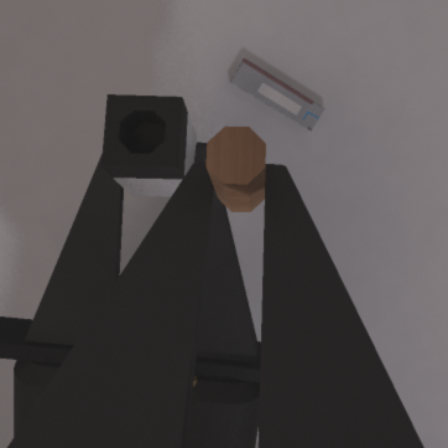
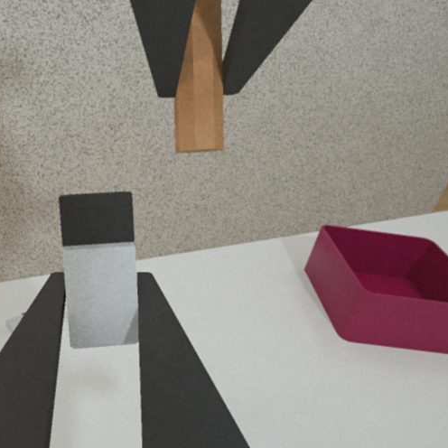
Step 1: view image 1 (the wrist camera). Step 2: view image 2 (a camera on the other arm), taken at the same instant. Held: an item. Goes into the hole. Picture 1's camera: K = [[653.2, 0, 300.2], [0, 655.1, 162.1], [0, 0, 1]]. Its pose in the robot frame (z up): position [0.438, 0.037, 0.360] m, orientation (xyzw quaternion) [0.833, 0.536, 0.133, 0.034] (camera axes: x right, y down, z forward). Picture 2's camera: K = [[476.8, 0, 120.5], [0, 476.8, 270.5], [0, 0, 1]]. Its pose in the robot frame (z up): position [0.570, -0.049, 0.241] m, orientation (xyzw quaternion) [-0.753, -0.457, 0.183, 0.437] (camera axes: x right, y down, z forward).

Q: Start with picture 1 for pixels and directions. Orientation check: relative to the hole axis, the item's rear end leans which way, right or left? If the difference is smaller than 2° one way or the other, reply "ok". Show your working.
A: Tip at (241, 189)
30 mm back along its center line: (237, 161)
If it were straight, that would be at (237, 161)
The difference has a component of 0.0 px right
At about 4.89 px/mm, that's 0.0 / 4.89 = 0.0 mm
Its rear end leans asin(0.0 / 30) = 0° that way
So: ok

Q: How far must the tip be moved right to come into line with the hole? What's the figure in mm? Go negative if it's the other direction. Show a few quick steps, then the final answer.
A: Tip at (241, 189), hole at (142, 130)
Gap along the axis ≈ 9.5 mm
Pushed straight in, it lands at (242, 195)
Its miss has a component of 103.2 px right
Scale that way ≈ 3.79 px/mm
Offset = 103.2 / 3.79 = 27.2 mm
So: -27.2

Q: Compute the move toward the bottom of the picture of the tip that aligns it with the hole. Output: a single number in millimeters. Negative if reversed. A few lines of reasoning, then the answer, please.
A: Tip at (241, 189), hole at (142, 130)
Gap along the axis ≈ 9.5 mm
Pushed straight in, it lands at (242, 195)
Its miss has a component of 63.5 px toward the bottom of the picture
Scale that way ≈ 3.68 px/mm
Offset = 63.5 / 3.68 = 17.3 mm
So: -17.3

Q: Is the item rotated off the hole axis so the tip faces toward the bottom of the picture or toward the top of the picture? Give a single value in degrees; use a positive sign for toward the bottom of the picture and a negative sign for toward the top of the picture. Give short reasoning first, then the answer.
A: Tip at (241, 189)
30 mm back along its center line: (237, 161)
If it were straight, that would be at (237, 161)
The difference has a component of 0.0 px toward the bottom of the picture
At about 4.76 px/mm, that's 0.0 / 4.76 = 0.0 mm
Its rear end leans asin(0.0 / 30) = 0° that way
So: 0

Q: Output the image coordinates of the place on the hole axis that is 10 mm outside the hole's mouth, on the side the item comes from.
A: (135, 120)

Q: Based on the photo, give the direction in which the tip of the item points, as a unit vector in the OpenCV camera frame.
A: [-0.06, 0.23, 0.97]

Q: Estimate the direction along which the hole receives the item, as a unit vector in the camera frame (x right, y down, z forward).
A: [-0.06, 0.23, 0.97]

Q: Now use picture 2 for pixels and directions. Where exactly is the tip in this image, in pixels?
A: (199, 150)

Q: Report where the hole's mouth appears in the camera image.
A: (94, 193)

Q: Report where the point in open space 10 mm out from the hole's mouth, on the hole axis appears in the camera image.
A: (92, 158)

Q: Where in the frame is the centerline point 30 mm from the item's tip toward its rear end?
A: (196, 27)

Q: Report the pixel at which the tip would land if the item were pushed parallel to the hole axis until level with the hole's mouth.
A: (200, 187)

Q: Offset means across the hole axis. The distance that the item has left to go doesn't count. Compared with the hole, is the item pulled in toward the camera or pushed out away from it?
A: Pulled in
